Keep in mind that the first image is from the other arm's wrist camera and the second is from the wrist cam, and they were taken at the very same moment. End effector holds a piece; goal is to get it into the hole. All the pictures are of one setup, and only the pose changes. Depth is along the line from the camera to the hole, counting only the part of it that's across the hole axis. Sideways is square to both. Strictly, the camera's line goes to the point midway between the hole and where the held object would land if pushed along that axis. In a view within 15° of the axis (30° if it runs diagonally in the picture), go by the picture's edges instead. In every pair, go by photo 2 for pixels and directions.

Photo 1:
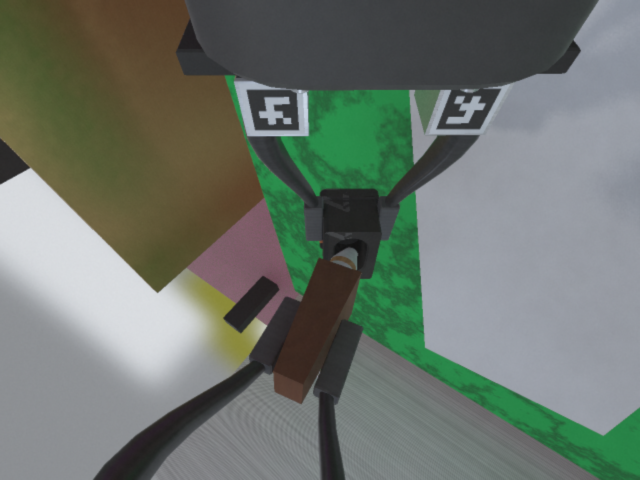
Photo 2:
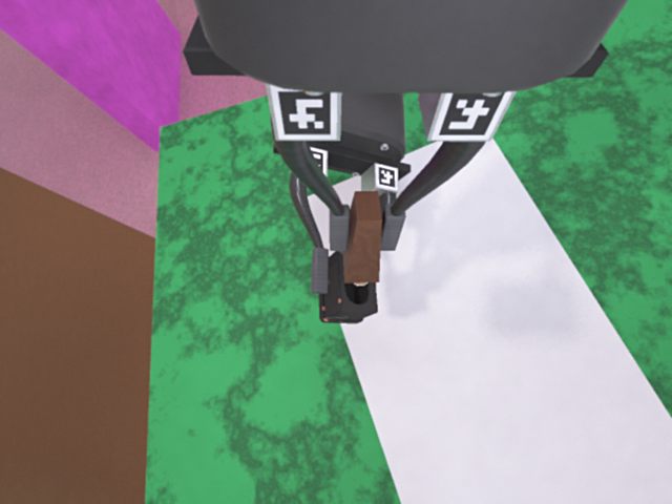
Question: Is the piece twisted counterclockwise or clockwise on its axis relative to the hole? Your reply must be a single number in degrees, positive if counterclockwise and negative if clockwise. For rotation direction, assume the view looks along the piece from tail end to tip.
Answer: -2.6
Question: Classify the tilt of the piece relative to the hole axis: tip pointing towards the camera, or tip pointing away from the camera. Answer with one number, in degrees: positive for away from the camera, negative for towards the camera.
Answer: 14.6
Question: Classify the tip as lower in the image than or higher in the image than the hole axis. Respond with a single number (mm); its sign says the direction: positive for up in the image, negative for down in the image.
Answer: 2.3
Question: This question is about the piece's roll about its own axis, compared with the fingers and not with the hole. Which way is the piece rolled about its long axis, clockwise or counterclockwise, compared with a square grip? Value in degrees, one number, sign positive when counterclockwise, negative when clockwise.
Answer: 1.6
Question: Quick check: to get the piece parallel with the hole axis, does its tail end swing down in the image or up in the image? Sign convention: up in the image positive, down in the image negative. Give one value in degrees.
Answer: -19.8
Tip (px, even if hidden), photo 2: (357, 275)

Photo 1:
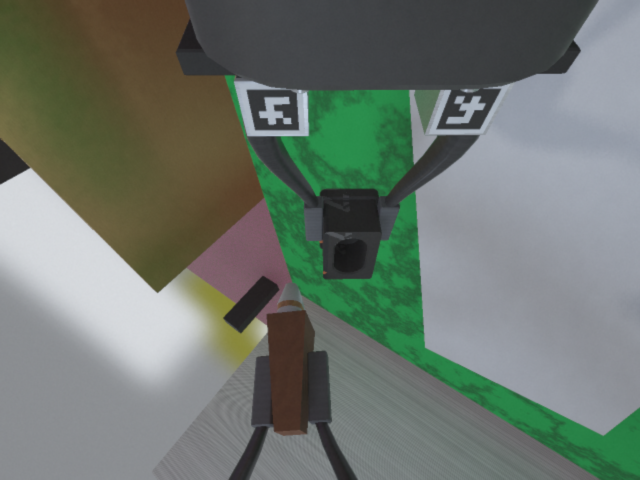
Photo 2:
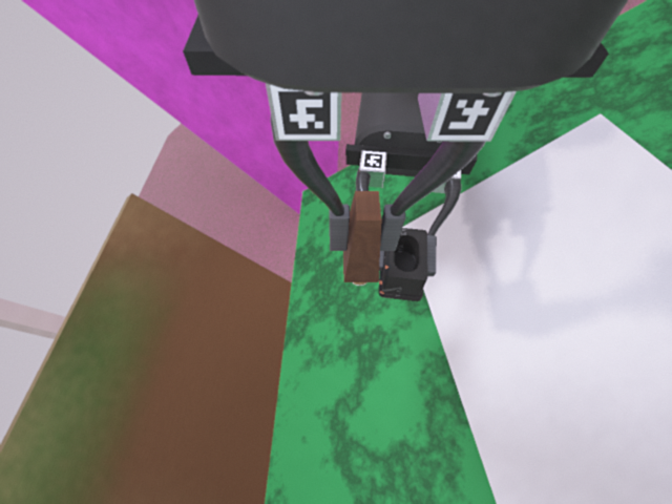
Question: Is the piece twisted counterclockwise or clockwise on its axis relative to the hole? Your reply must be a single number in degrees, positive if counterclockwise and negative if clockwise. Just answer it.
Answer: 8.3
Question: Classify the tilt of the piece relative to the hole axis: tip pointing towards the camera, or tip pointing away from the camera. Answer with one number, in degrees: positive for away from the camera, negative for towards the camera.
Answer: 2.1
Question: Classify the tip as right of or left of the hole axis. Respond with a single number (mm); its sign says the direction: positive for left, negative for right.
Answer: 23.8
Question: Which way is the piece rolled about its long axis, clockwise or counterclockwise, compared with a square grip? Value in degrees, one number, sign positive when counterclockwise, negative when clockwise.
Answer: 0.0
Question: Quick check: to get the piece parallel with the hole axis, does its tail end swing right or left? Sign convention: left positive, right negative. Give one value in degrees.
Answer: 2.2
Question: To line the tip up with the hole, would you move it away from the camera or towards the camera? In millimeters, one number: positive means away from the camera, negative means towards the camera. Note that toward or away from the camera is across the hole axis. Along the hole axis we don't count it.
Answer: 22.8
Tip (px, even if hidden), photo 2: (357, 275)

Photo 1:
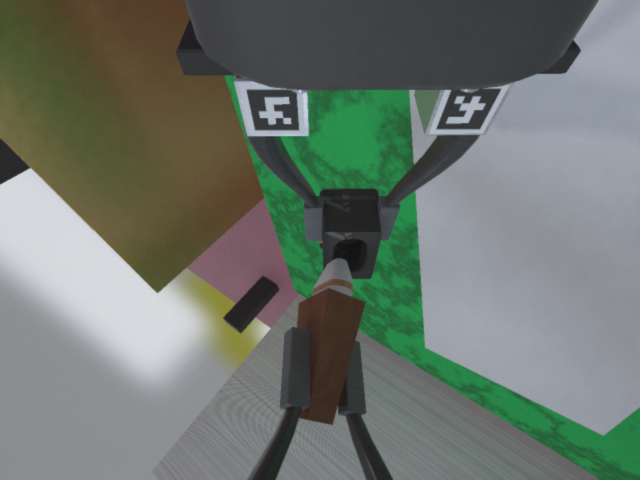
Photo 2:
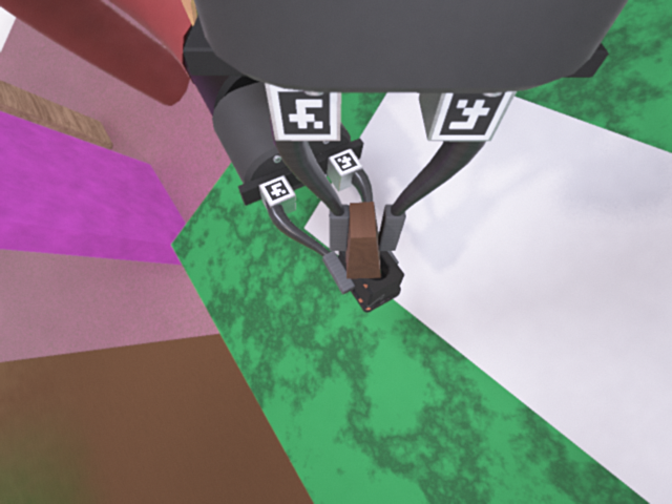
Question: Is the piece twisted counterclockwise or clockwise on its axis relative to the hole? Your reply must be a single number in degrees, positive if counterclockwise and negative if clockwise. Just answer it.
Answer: -29.5
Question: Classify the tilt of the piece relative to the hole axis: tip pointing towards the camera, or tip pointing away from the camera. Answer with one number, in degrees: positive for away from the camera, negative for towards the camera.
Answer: 13.7
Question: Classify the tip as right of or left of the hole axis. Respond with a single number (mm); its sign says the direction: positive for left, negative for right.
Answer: 4.2
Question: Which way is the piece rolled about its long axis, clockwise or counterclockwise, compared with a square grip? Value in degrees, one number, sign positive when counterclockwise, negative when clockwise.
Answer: 0.6
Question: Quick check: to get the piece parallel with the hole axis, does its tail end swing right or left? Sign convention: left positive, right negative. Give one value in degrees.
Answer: -2.3
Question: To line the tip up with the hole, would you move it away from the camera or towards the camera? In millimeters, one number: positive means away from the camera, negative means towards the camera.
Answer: 4.0
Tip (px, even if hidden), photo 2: (362, 262)

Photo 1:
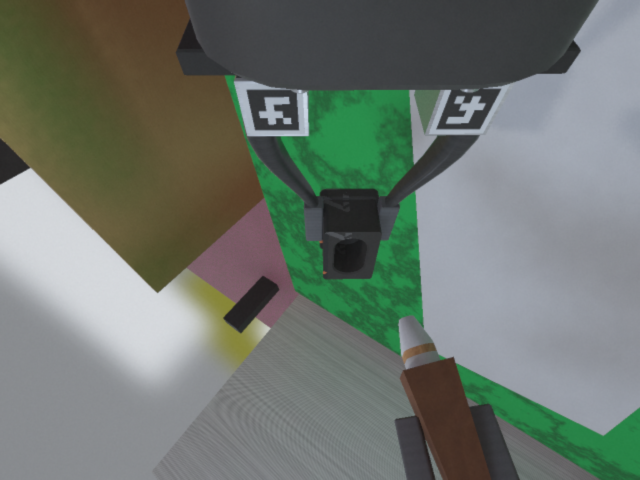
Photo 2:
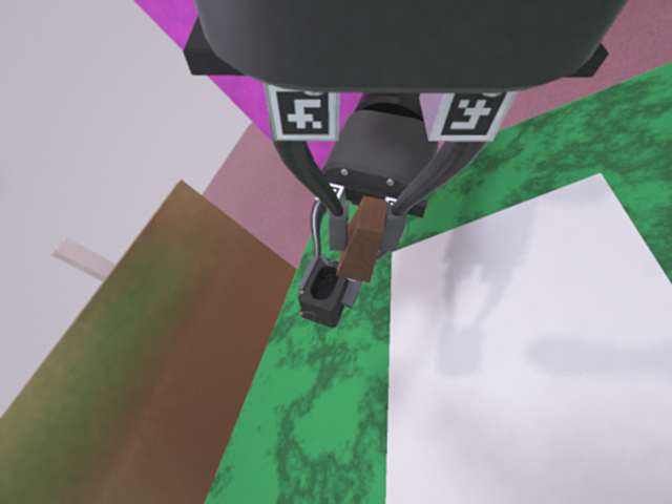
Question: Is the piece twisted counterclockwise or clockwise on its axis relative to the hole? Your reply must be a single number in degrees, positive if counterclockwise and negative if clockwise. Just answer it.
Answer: 11.2
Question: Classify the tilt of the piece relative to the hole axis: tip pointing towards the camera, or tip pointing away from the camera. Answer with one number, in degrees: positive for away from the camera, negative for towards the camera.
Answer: 12.4
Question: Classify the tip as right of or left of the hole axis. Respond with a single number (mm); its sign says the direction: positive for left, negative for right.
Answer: -16.8
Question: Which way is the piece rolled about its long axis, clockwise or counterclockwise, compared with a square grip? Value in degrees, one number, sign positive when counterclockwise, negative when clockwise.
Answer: -10.9
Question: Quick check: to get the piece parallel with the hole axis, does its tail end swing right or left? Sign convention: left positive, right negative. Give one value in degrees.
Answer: 7.2
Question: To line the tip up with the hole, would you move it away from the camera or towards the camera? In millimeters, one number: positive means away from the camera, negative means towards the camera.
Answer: 9.1
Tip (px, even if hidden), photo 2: (352, 267)
